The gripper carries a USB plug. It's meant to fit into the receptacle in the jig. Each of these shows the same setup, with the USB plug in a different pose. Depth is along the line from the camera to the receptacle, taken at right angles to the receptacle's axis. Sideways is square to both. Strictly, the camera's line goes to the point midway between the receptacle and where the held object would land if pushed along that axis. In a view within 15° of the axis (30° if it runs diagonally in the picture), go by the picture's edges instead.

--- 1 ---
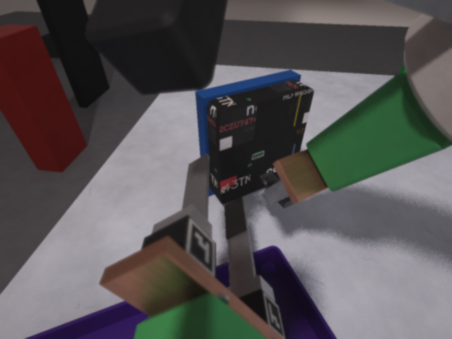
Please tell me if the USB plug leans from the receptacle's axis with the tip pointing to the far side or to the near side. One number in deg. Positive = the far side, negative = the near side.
0.0

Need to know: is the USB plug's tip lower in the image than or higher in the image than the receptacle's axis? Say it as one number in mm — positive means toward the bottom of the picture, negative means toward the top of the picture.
8

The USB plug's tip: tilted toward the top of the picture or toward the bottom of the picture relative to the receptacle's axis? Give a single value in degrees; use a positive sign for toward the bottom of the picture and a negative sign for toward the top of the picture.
0.0

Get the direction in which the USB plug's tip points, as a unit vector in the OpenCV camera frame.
[-0.49, -0.58, 0.66]

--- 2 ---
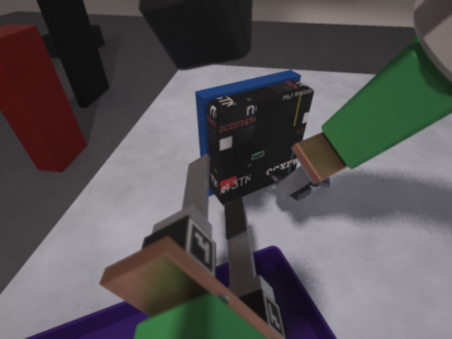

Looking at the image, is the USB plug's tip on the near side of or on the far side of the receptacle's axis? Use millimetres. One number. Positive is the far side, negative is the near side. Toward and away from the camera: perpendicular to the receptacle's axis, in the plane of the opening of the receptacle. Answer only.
9

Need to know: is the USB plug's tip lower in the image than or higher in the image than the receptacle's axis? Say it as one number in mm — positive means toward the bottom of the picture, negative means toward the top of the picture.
1

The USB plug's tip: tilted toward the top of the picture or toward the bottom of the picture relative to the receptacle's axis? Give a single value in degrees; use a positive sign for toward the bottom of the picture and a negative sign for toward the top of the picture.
5.7

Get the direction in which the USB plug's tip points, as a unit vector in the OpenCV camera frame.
[-0.54, -0.50, 0.68]
